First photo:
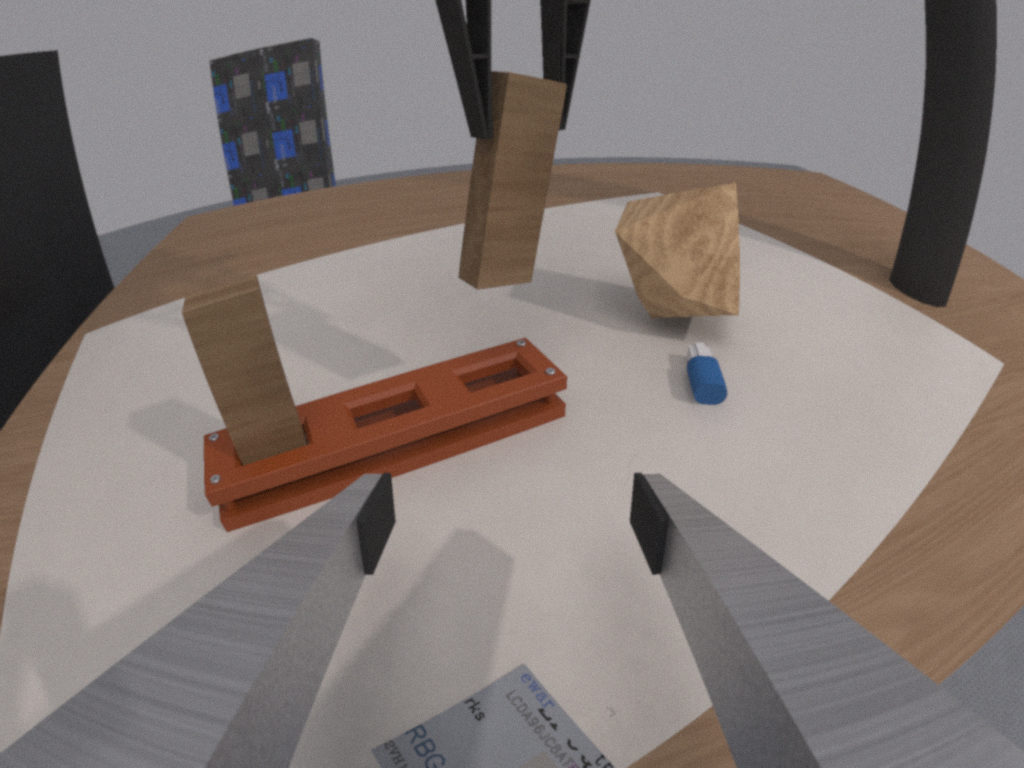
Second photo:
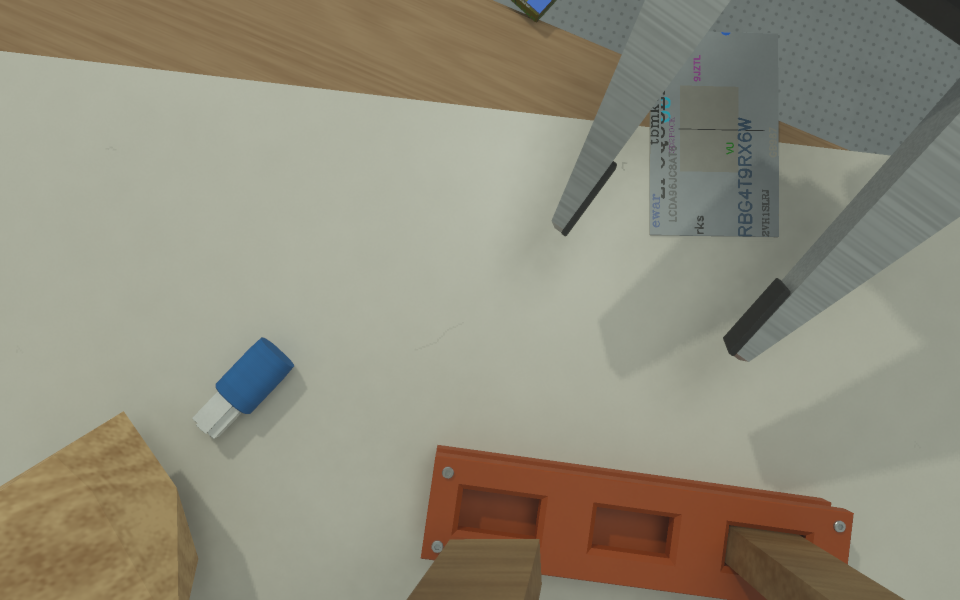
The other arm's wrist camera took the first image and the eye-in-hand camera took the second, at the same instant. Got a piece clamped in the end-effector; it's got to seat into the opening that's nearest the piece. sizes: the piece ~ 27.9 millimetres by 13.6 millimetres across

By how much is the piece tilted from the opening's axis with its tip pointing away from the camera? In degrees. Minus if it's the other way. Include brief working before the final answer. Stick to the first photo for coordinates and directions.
If it were straight, the piece would be seen about 66° from end-on
It's seen about 70° from end-on
Its tail end leans 70 - 66 = 4° away from the camera, so its tip points towards the camera
So: -4

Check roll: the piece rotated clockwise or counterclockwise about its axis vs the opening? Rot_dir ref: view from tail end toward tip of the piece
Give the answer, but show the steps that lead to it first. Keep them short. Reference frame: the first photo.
Across its tip, its midline runs from (467, 284) to (521, 277)
Matched to the opening, that would run from (464, 281) to (524, 279)
So it's rolled about 11° counterclockwise
So: Counterclockwise

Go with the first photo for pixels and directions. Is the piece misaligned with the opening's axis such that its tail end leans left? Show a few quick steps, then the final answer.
Tip at (495, 280)
50 mm back along its center line: (513, 160)
If it were straight, that would be at (491, 160)
The difference has a component of 23.1 px right
At about 2.67 px/mm, that's 23.1 / 2.67 = 8.7 mm
Its tail end leans asin(8.7 / 50) = 10° that way, so its tip points left
So: No

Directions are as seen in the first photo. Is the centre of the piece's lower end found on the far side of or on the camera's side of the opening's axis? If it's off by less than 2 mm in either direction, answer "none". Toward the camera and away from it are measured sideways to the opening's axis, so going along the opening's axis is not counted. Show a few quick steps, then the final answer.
The first photo: tip at (495, 280), opening at (494, 371)
The second photo: tip at (495, 561), opening at (499, 516)
Let g be the gap along the axis, d the offset away from the first photo's camera, and s the offset to the right in the first photo
s ≈ 2.1 mm
In the first photo it looks 37.2 mm out along the axis: 0.82 g + 0.57 d = 37.2
In the second photo it looks -4.3 mm across the axis (right is positive): -0.71 d - 0.7 s = -4.3
Solving: g = 42.6 mm, d = 4.0 mm
So: Far side

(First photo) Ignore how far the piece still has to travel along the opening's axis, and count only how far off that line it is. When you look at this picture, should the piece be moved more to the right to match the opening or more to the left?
left

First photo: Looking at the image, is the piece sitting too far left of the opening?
No

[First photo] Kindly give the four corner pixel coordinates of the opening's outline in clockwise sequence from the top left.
(457, 371), (515, 354), (531, 370), (470, 389)

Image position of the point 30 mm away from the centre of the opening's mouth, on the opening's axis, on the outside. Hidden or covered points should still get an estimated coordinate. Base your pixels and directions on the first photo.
(491, 311)

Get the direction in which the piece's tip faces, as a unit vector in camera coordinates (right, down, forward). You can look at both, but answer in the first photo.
[-0.15, 0.85, 0.51]

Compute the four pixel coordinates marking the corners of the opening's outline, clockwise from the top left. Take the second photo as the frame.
(463, 489), (542, 500), (536, 542), (457, 531)

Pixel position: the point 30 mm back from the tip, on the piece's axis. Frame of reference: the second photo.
(480, 596)

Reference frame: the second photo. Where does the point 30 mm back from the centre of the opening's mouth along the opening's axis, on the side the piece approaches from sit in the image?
(505, 541)

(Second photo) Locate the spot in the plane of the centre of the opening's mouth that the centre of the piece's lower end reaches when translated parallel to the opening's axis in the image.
(489, 522)

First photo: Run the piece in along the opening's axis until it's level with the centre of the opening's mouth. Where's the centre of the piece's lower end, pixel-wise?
(498, 366)

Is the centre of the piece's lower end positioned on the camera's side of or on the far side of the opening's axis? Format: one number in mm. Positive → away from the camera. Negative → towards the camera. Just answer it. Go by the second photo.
1.4

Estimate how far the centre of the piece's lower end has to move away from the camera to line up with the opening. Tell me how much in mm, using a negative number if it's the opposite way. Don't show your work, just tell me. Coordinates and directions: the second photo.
-1.4
